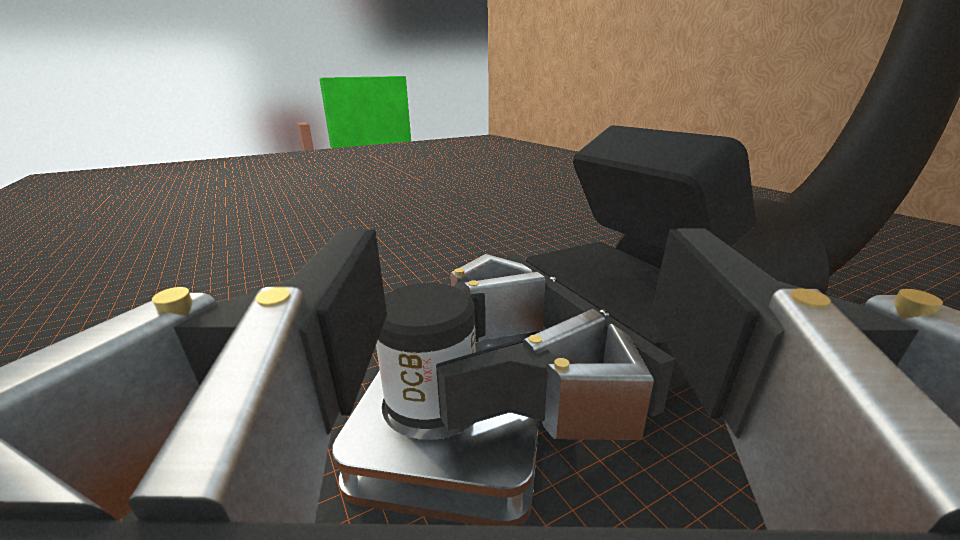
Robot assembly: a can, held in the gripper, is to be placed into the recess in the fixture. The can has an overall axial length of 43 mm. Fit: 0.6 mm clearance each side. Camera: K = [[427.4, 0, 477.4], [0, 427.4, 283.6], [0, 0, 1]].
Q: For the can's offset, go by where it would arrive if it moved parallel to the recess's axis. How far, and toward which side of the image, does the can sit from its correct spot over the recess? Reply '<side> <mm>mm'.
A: left 1mm
